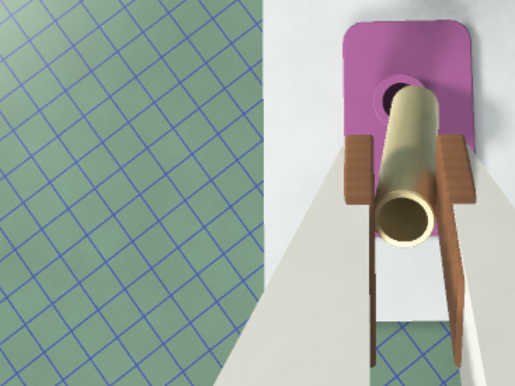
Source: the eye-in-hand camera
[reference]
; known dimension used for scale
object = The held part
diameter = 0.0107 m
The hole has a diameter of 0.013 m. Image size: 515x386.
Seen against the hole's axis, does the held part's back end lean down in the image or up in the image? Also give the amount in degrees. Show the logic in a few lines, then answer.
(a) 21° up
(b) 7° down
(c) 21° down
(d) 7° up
Tip at [415, 107]
30 mm back along its center line: [408, 167]
If it were straight, that would be at [423, 112]
The difference has a component of 56.4 px down in the image
At about 5.33 px/mm, that's 56.4 / 5.33 = 10.6 mm
Its back end leans asin(10.6 / 30) = 21° that way, so its tip points up in the image
Final answer: c

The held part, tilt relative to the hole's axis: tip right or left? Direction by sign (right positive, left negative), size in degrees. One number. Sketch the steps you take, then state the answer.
Tip at [415, 107]
30 mm back along its center line: [408, 167]
If it were straight, that would be at [423, 112]
The difference has a component of 14.7 px left
At about 5.25 px/mm, that's 14.7 / 5.25 = 2.8 mm
Its back end leans asin(2.8 / 30) = 5° that way, so its tip points right
Final answer: 5

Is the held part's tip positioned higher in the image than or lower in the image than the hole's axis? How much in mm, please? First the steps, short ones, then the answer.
Tip at [415, 107], hole at [401, 101]
Gap along the axis ≈ 85.8 mm
Pushed straight in, it lands at [401, 99]
Its miss has a component of 1.8 px up in the image
Scale that way ≈ 2.99 px/mm
Offset = 1.8 / 2.99 = 0.6 mm
Final answer: Higher, 0.6 mm

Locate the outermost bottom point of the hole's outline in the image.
[401, 121]

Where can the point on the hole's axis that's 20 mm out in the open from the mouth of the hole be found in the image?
[403, 103]

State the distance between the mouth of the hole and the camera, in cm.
26.6 cm

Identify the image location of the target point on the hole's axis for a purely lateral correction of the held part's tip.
[415, 110]

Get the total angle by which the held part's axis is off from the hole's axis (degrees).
21°
